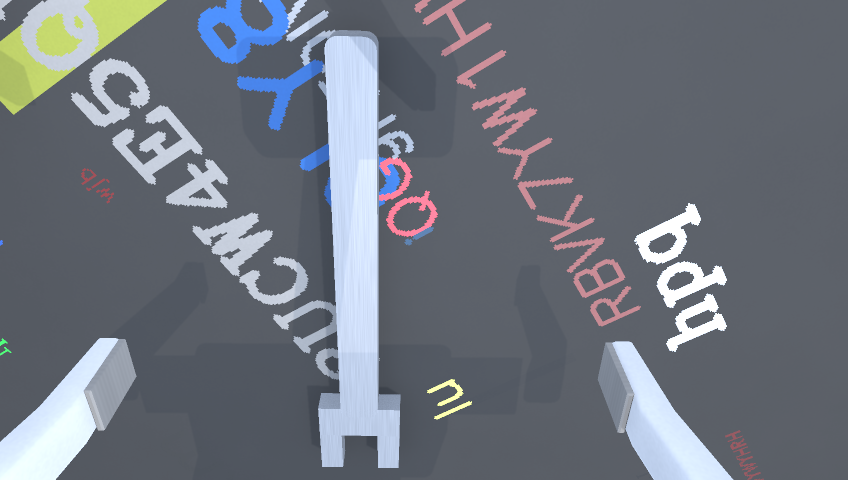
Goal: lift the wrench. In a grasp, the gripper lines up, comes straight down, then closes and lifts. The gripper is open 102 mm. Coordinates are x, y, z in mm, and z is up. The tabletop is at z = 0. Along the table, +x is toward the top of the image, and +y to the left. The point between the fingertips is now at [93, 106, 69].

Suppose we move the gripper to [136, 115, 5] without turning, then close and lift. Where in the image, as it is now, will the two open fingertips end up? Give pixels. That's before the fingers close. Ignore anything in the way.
[157, 78] and [527, 83]

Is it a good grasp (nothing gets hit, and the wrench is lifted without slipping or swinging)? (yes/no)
yes

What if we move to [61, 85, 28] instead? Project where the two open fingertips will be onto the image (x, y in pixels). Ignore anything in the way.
[283, 347] and [618, 349]

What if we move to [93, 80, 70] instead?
[250, 358] and [719, 361]

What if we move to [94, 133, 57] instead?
[36, 320] and [473, 323]
